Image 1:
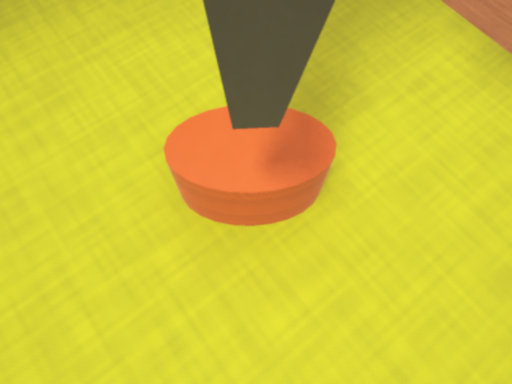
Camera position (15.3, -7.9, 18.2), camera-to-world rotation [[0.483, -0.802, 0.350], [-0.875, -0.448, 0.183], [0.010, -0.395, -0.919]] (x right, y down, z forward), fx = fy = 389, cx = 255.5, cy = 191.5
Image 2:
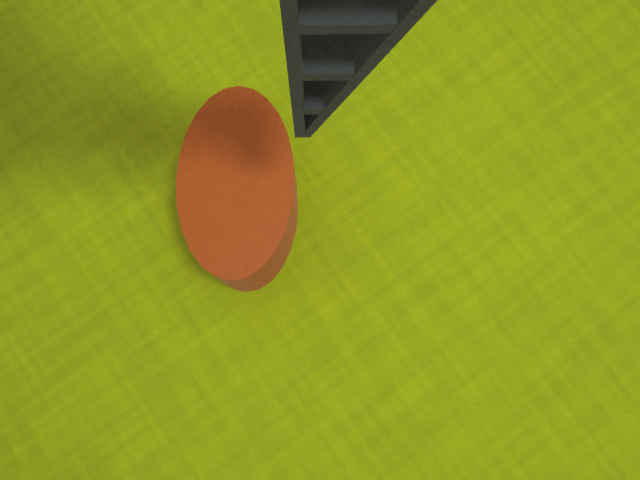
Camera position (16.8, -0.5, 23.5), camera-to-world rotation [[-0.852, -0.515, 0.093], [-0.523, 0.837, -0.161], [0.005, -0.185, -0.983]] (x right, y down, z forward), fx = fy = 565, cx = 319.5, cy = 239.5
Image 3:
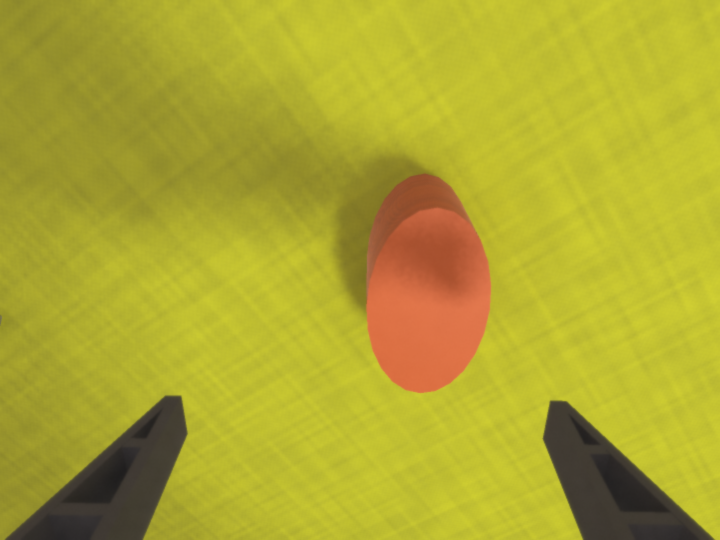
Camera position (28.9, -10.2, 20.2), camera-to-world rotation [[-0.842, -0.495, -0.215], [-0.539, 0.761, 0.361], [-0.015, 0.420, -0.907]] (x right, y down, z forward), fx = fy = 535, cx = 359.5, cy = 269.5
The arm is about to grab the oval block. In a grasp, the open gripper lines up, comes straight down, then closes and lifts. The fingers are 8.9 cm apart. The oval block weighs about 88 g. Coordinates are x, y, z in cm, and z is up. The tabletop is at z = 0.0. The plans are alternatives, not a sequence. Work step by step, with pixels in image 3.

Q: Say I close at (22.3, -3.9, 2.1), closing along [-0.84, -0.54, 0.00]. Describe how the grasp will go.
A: Open fingertips: (305, 280) and (542, 280)
Their height above the table: 2.1 cm
Way in: clear.
The fingers overlap it by 2.1 cm from their tips.
Width at the pads: 4.1 cm
Once gripped, the pads press on it head-on.
Weight: about 88 g
Center of mass: (422, 281), 0.1 cm horizontally from the middle of where it's gripped
The pads can hold that.
Answer: It's held firmly, and lifts cleanly.

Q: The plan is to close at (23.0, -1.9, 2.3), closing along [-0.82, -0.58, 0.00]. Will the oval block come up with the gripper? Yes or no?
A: Open fingertips: (264, 317) and (496, 309)
Their height above the table: 2.3 cm
Way in: clear.
The fingers overlap it by 1.9 cm from their tips.
Width at the pads: 4.0 cm
Once gripped, the pads press on it about 10° from head-on.
Weight: about 88 g
Center of mass: (422, 281), 1.2 cm horizontally from the middle of where it's gripped
The pads can hold that.
Answer: Yes
